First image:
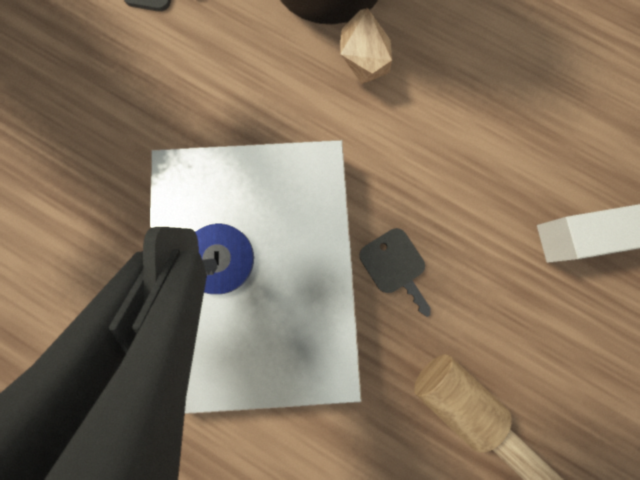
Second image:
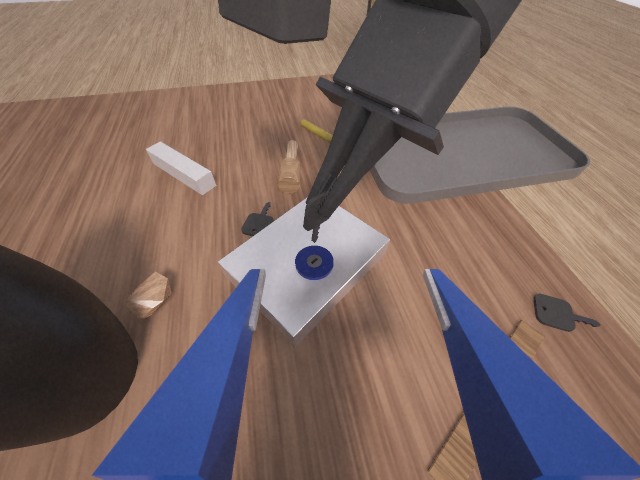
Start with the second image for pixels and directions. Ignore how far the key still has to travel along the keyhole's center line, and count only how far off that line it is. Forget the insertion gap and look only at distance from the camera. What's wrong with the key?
Too far from the camera.
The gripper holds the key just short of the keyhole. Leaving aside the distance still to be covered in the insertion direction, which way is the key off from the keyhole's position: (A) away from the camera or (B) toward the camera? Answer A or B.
A
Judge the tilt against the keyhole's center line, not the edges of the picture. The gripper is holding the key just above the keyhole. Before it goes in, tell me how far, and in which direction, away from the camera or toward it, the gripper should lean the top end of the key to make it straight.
5 degrees, toward the camera
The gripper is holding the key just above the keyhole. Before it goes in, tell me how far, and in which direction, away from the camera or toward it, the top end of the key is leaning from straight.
5 degrees, away from the camera
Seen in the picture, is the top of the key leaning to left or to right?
right
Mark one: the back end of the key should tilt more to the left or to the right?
left
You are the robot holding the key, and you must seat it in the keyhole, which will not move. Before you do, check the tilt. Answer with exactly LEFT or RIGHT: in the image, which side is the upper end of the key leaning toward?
RIGHT
